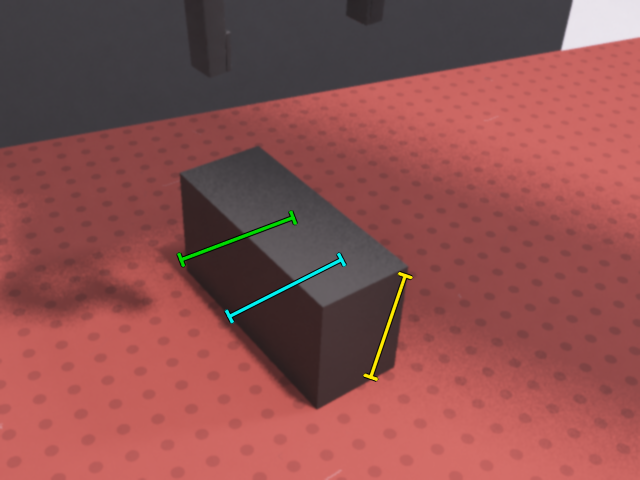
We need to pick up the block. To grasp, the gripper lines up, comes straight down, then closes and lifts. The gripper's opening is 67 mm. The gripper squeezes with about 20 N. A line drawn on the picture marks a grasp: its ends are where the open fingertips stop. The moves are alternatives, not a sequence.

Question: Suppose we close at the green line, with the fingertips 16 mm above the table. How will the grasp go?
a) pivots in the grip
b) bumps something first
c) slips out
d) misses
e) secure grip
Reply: e

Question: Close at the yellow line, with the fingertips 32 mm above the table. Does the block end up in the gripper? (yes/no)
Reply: no
